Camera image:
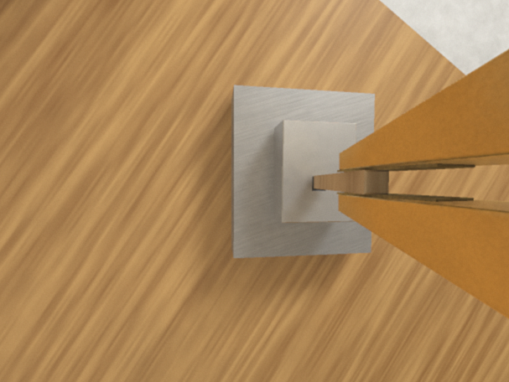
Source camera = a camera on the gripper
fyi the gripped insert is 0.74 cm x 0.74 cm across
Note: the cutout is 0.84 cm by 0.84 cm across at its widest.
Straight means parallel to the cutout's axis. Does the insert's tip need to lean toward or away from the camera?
It needs to lean toward the camera.
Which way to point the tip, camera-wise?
Toward the camera.
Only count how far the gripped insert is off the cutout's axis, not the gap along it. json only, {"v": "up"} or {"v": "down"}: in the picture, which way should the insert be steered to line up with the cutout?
{"v": "down"}
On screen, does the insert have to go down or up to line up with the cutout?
Down
